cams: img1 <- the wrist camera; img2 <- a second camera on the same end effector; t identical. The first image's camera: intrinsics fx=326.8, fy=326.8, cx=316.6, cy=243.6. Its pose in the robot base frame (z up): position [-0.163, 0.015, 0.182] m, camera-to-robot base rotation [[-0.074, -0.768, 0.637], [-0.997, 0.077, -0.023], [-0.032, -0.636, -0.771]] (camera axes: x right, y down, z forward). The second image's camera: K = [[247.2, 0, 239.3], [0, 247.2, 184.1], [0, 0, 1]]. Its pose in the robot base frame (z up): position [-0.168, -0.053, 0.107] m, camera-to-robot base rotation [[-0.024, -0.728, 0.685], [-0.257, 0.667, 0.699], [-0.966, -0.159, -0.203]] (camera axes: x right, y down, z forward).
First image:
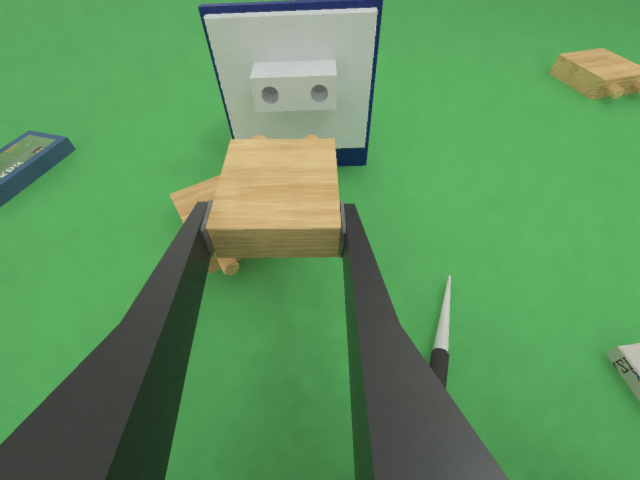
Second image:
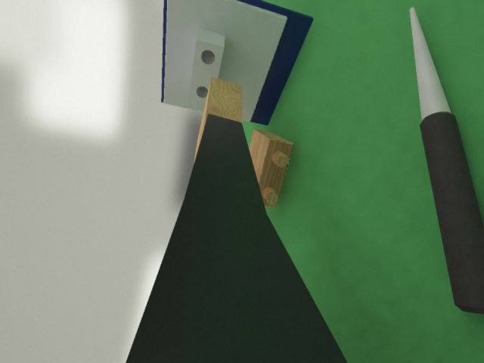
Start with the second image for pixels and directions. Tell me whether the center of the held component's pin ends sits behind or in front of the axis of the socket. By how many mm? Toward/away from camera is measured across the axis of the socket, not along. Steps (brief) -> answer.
The second image: tip at [218, 105], socket at [205, 75]
The first image: tip at [285, 141], socket at [294, 94]
Let g be the gap along the axis, d the offset away from the second image's camera, and s the offset to the right in the second image
s ≈ 10.2 mm
In the second image it looks 14.6 mm out along the axis: 0.46 g + 0.89 d - 0.06 s = 14.6
In the first image it looks -2.5 mm across the axis (right is positive): -0.98 d + 0.22 s = -2.5
Solving: g = 23.7 mm, d = 4.8 mm
Answer: Behind, 4.8 mm
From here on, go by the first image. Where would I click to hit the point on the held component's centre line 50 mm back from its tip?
[278, 220]
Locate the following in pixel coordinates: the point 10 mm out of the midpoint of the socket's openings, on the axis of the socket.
[293, 104]
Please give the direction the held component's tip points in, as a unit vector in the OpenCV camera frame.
[-0.01, -0.77, 0.64]
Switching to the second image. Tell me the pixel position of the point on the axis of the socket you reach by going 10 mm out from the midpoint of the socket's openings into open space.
[203, 83]
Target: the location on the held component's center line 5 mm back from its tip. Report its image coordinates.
[217, 110]
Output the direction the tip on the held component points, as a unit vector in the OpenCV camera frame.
[-0.01, -0.77, 0.64]
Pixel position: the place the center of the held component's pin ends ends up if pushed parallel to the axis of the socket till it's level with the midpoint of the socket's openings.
[219, 85]
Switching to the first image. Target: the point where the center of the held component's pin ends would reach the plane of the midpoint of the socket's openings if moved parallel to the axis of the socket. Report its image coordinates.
[288, 115]
